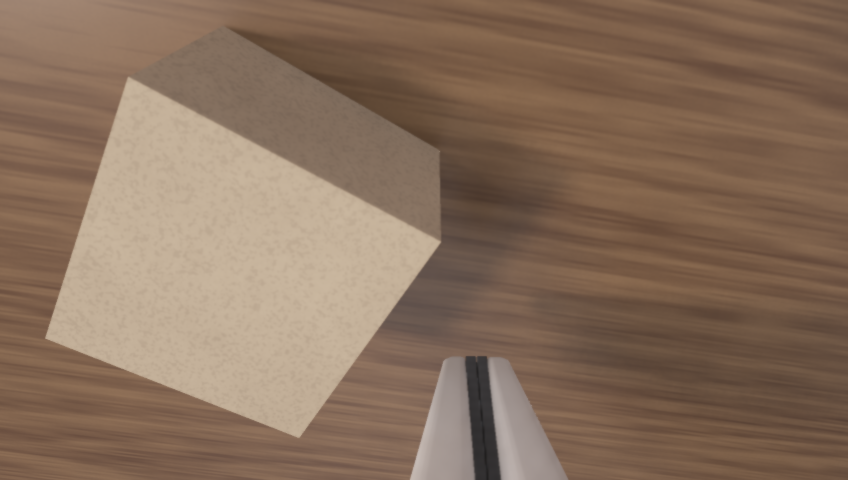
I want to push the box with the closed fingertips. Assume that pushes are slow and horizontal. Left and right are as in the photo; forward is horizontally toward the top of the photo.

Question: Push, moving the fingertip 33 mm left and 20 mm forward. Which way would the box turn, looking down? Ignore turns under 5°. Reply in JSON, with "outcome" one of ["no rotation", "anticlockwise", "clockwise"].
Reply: {"outcome": "no rotation"}

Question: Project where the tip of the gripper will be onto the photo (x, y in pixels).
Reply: (326, 293)

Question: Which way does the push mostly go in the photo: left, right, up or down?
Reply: left

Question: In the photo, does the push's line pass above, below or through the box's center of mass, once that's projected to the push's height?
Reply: Through it
